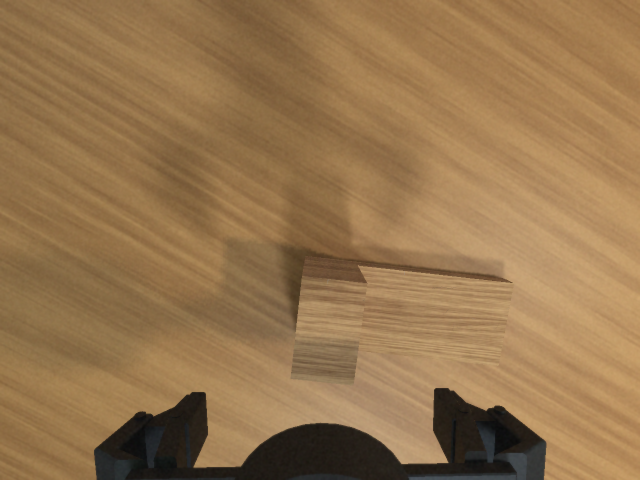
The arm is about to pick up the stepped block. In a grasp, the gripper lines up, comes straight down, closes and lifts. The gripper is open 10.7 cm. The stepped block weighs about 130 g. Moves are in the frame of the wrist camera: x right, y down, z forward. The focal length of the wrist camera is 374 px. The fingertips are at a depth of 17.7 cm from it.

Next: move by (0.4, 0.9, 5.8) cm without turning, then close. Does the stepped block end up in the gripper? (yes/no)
no

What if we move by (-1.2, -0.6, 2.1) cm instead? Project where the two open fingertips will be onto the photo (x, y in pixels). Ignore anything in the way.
(195, 384) and (398, 381)

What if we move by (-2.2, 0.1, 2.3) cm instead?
(180, 395) and (379, 391)

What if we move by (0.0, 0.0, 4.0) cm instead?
(228, 381) and (412, 378)

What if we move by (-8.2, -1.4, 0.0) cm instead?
(33, 384) and (260, 380)

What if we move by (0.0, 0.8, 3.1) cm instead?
(224, 402) and (416, 399)

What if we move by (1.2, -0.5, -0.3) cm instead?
(230, 405) and (460, 401)
